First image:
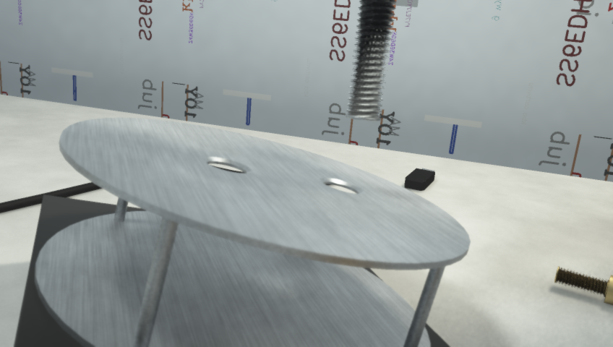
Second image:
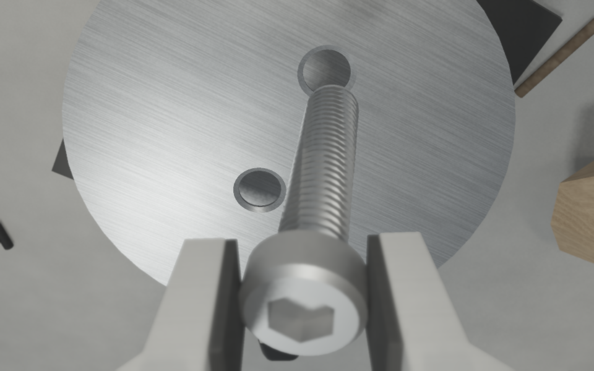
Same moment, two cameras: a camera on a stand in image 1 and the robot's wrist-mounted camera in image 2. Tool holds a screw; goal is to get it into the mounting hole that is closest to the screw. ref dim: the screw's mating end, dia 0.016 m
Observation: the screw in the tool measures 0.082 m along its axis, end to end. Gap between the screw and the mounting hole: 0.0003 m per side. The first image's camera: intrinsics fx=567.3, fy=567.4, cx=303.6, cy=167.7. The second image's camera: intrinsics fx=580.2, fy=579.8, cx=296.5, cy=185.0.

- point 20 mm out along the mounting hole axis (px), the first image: x=354, y=143
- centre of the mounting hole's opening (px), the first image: x=341, y=185
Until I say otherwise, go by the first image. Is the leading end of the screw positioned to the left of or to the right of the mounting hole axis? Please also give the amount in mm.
right, 0.5 mm
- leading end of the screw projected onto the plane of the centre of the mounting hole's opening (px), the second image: x=326, y=71
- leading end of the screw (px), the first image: x=362, y=118
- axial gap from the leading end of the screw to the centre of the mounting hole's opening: 31.1 mm
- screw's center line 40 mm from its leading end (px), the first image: x=374, y=25
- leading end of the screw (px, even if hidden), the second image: x=332, y=107
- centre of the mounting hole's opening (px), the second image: x=327, y=74
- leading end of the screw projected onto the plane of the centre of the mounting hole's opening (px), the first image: x=342, y=185
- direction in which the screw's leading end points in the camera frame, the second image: [0.12, -0.59, 0.80]
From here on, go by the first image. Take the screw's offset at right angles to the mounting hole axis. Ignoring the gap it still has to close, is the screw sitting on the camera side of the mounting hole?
No
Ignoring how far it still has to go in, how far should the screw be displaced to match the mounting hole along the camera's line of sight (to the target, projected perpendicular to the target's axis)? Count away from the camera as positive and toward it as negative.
-0.9 mm
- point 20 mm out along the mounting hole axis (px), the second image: x=330, y=96
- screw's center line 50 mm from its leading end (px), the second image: x=316, y=211
